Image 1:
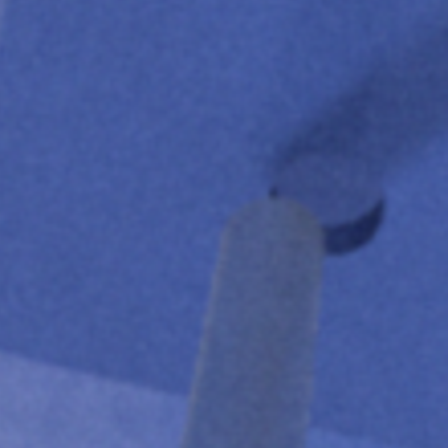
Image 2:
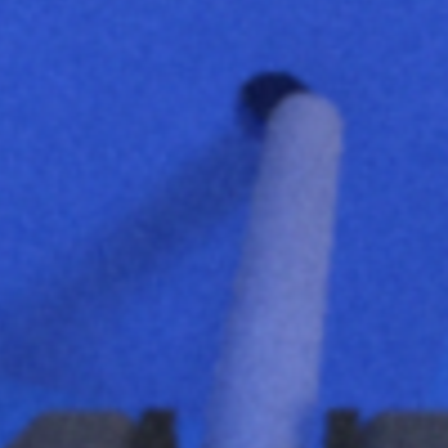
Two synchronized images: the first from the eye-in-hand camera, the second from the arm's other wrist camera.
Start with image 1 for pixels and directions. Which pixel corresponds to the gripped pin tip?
(273, 242)
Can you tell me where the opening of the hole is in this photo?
(326, 205)
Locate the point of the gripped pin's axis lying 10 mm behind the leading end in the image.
(260, 328)
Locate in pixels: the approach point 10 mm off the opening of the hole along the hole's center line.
(319, 286)
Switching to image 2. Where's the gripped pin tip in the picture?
(305, 126)
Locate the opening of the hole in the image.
(274, 108)
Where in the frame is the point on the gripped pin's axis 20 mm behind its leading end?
(286, 253)
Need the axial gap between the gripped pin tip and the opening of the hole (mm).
4.2
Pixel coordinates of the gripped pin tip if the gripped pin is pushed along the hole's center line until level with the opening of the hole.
(309, 105)
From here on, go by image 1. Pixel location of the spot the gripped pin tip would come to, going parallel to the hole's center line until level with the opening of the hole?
(278, 209)
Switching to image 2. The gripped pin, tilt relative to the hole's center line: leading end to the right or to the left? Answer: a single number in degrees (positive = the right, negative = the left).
0
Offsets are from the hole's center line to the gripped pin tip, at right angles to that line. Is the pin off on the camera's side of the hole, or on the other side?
the camera's side
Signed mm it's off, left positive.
-3.4 mm
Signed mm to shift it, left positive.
3.4 mm
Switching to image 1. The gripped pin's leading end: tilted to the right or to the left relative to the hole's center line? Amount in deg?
0°
